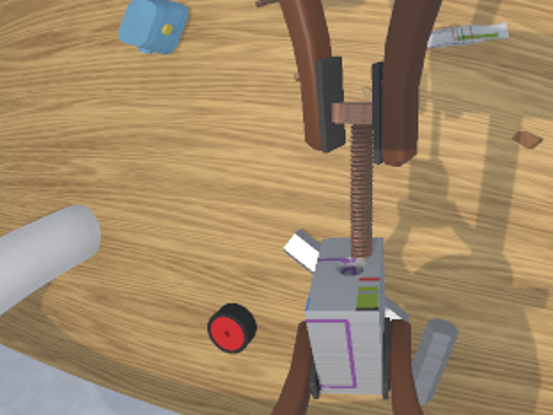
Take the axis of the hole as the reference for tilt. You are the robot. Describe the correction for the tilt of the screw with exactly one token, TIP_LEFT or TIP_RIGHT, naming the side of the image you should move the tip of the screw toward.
TIP_RIGHT

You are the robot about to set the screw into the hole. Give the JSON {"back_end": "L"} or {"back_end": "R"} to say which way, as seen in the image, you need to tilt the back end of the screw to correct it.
{"back_end": "L"}

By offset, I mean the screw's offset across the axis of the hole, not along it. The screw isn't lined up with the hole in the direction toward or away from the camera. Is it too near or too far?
Too far

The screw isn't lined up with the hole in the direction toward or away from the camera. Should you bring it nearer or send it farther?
Nearer

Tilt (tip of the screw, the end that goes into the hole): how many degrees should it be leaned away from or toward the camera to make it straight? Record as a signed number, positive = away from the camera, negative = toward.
13°

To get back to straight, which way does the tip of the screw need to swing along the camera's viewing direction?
Away from the camera

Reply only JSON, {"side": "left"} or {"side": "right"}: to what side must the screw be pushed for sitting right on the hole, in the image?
{"side": "left"}
